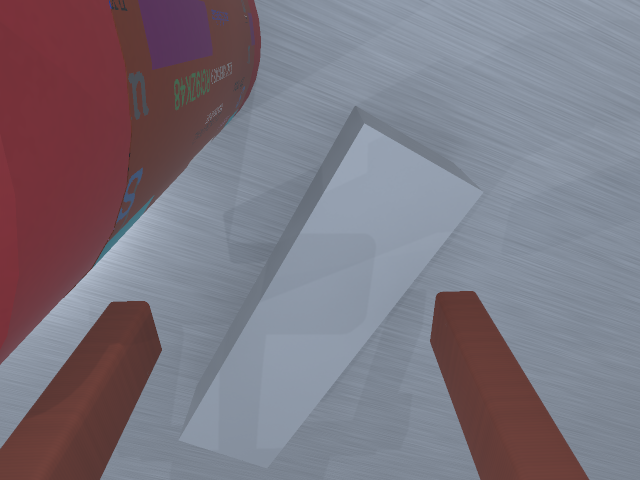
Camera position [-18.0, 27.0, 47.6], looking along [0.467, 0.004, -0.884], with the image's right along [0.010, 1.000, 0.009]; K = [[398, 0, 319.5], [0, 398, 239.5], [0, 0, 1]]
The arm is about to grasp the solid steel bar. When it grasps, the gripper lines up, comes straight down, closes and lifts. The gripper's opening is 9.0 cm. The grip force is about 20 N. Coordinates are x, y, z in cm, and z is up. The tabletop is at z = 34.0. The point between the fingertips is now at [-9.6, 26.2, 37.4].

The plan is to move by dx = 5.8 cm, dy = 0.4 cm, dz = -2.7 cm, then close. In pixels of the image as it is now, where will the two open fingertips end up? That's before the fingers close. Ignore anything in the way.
[212, 387] and [411, 381]

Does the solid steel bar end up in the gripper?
No

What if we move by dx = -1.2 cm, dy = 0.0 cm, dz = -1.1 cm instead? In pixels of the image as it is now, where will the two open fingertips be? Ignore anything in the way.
[161, 277] and [427, 269]

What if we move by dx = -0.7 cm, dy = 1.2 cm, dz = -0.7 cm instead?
[196, 296] and [467, 288]

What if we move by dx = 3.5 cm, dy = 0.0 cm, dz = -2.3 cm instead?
[192, 357] and [407, 351]
